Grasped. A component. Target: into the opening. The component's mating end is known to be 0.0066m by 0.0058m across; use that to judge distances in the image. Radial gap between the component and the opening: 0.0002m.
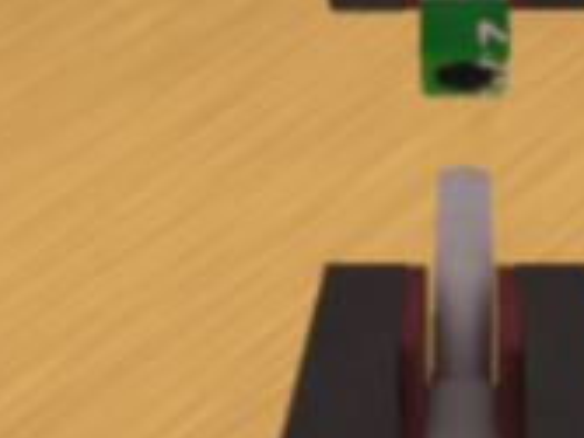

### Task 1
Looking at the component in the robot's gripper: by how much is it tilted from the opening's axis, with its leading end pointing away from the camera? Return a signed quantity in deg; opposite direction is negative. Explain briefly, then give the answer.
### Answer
Leading end at (464, 175)
20 mm back along its center line: (462, 364)
If it were straight, that would be at (465, 363)
The difference has a component of 0.5 px away from the camera
At about 2.65 px/mm, that's 0.5 / 2.65 = 0.2 mm
Its rear end leans asin(0.2 / 20) = 1° that way, so its leading end points toward the camera
Answer: -1

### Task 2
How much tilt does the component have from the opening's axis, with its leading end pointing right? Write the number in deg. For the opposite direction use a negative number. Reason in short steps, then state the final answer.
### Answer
Leading end at (464, 175)
20 mm back along its center line: (462, 364)
If it were straight, that would be at (465, 363)
The difference has a component of 3.2 px left
At about 10.13 px/mm, that's 3.2 / 10.13 = 0.3 mm
Its rear end leans asin(0.3 / 20) = 1° that way, so its leading end points right
Answer: +1

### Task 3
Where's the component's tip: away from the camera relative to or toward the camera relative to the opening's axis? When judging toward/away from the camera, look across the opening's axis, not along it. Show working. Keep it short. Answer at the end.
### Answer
Leading end at (464, 175), opening at (464, 76)
Gap along the axis ≈ 6.7 mm
Pushed straight in, it lands at (463, 117)
Its miss has a component of 41.0 px away from the camera
Scale that way ≈ 4.18 px/mm
Offset = 41.0 / 4.18 = 9.8 mm
Answer: away
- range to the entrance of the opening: 13.0 cm
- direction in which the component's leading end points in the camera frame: [0.02, -0.87, 0.50]
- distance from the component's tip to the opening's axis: 9.8 mm
